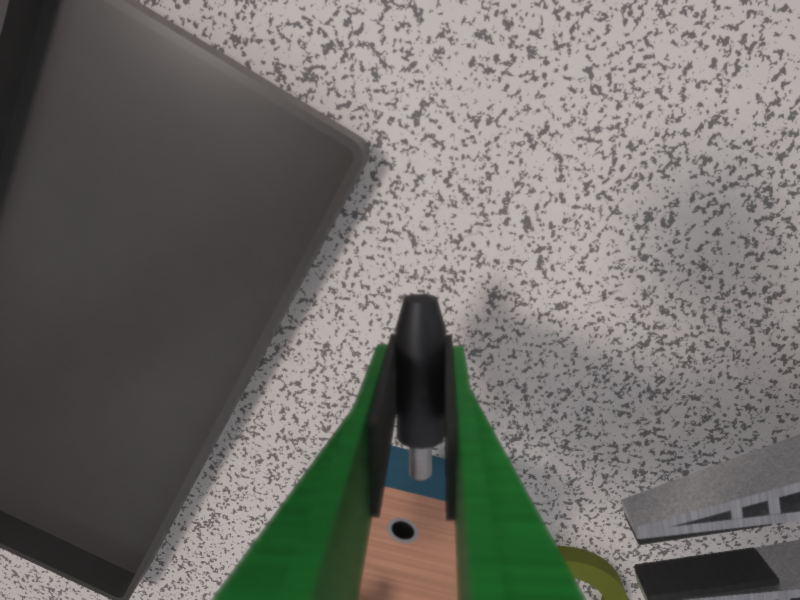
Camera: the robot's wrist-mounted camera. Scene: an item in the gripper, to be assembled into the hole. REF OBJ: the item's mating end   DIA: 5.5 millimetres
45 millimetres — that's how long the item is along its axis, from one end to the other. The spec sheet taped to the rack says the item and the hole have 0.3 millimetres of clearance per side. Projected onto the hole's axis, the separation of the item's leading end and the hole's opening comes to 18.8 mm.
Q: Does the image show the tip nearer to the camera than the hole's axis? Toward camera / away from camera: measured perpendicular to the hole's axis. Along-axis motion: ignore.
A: Yes

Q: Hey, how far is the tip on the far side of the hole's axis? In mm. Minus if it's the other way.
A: -1.3

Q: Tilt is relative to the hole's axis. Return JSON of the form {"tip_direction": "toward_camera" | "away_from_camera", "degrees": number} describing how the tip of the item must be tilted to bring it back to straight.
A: {"tip_direction": "away_from_camera", "degrees": 2}

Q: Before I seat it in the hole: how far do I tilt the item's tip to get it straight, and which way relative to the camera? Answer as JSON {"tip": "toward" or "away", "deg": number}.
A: {"tip": "away", "deg": 2}

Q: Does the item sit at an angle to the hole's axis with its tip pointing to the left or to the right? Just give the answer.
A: Right

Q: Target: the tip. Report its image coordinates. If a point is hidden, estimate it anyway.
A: [420, 476]

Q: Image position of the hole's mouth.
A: [402, 530]

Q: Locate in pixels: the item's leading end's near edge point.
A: [418, 480]

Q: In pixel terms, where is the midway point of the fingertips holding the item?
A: [421, 369]

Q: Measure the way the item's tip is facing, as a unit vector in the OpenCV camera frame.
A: [0.01, 0.96, 0.28]

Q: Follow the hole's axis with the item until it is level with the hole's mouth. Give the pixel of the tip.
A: [402, 534]

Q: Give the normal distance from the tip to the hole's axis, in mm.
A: 1.3 mm
